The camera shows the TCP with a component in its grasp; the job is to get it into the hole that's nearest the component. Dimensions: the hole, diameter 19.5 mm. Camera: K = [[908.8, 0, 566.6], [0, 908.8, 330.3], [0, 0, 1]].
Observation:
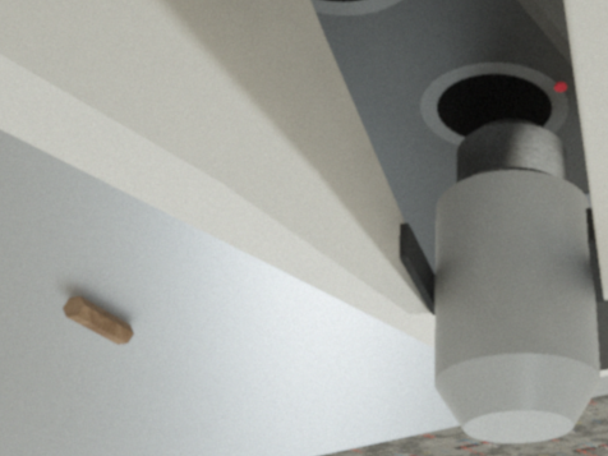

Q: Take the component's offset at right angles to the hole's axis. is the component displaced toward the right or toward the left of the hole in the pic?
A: toward the right
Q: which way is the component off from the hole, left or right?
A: right
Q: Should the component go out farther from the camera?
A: No
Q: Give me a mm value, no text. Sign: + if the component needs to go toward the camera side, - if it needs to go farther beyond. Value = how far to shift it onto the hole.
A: 5
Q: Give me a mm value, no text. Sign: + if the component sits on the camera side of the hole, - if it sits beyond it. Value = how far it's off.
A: -5
